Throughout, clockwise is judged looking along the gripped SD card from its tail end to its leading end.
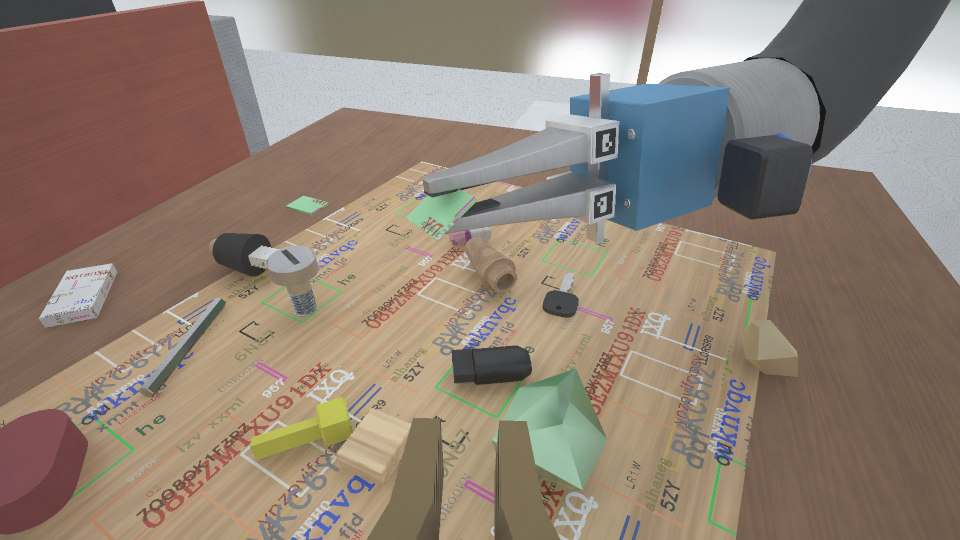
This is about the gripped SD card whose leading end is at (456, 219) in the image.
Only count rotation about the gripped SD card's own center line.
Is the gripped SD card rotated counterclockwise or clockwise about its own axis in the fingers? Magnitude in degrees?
Clockwise, 32 degrees
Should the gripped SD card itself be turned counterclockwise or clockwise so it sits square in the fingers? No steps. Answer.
Counterclockwise
